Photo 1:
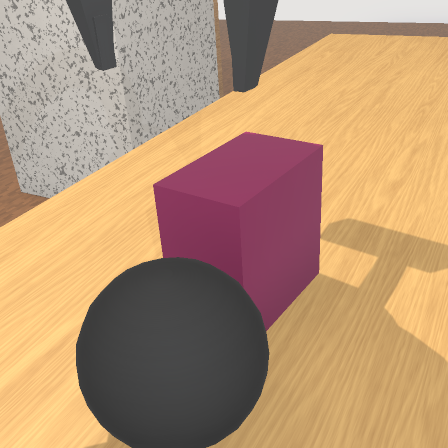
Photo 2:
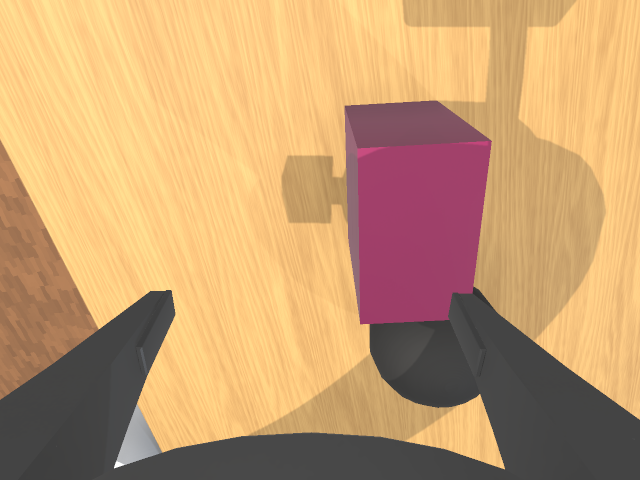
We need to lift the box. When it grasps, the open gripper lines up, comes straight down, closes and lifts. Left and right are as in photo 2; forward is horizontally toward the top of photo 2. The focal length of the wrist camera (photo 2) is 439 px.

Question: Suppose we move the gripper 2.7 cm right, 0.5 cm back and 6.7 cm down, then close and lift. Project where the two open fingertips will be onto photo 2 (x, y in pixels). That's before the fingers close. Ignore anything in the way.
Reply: (278, 223) and (467, 225)

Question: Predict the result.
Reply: It's held firmly, and lifts cleanly.
